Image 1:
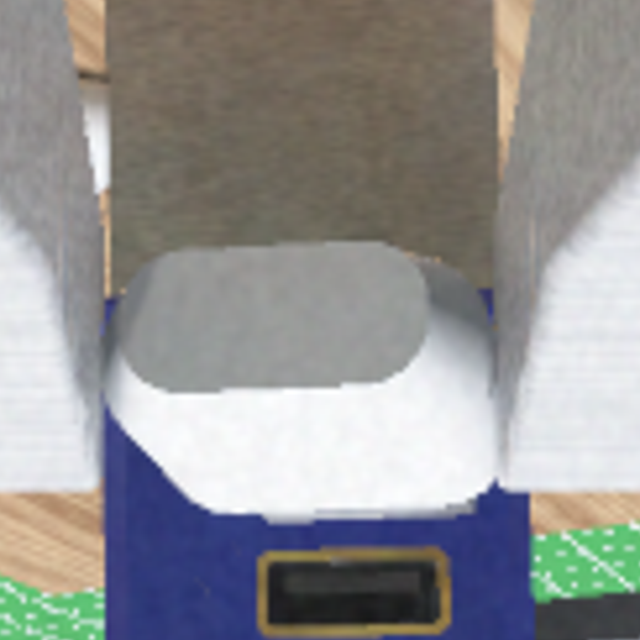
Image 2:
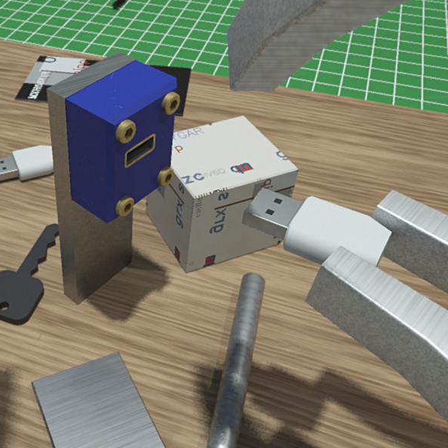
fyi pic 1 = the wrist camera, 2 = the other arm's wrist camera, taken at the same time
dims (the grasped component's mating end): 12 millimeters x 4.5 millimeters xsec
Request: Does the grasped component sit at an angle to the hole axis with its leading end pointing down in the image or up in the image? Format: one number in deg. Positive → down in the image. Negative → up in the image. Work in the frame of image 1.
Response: -2
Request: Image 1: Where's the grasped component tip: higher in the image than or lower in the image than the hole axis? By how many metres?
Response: 0.0023 m lower
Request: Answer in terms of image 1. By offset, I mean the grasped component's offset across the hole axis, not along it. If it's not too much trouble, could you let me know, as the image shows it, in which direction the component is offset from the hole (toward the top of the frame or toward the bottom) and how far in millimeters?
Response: Toward the bottom of the frame, 2.3 mm
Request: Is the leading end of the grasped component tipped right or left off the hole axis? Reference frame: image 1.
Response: Right
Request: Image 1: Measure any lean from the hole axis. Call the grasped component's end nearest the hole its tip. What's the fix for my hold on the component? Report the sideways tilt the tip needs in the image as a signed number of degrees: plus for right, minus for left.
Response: -9°
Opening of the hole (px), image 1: x=353, y=592
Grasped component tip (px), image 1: x=370, y=480
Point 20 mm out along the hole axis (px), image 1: x=360, y=524
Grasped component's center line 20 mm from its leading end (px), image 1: x=316, y=391
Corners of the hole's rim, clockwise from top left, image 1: x=266, y=561, x=438, y=557, x=440, y=623, x=268, y=628
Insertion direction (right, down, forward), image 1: [0.00, 0.12, 0.99]
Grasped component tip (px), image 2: x=252, y=205
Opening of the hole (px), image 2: x=140, y=150
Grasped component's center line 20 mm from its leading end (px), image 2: x=327, y=233
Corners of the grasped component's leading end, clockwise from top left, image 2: x=262, y=187, x=260, y=199, x=241, y=224, x=243, y=211
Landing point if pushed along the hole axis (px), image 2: x=140, y=144
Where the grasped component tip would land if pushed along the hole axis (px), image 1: x=354, y=624
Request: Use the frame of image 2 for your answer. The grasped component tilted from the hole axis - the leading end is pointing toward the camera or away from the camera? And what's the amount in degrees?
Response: 5° toward
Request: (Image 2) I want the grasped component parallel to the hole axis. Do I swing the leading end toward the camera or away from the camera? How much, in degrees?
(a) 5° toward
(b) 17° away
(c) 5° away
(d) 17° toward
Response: c
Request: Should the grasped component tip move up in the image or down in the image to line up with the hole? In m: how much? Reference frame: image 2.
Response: 0.0016 m down
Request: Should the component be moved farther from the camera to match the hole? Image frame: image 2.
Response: Yes
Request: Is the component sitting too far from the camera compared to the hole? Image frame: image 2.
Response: No
